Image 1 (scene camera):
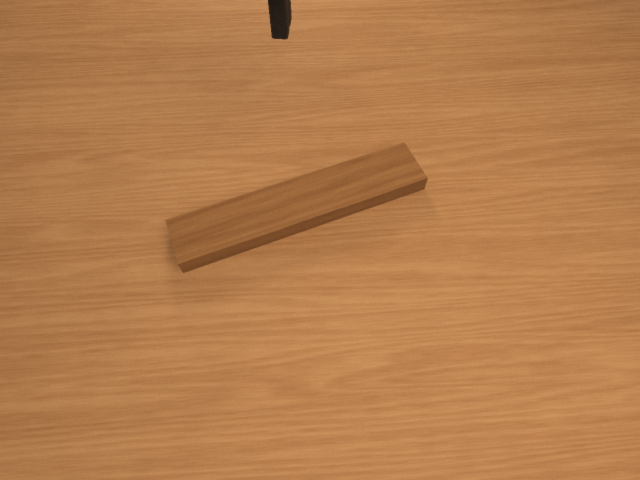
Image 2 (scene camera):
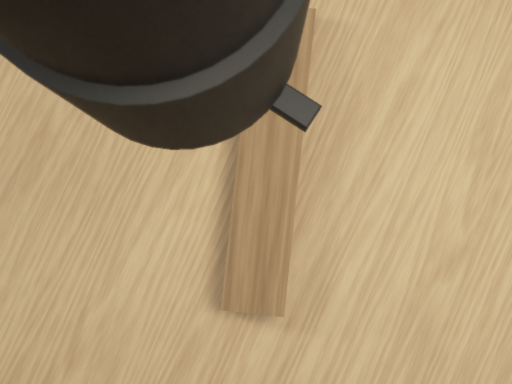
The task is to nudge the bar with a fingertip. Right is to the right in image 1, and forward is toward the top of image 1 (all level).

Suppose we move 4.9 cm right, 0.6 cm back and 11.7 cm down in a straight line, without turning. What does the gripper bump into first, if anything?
Nothing
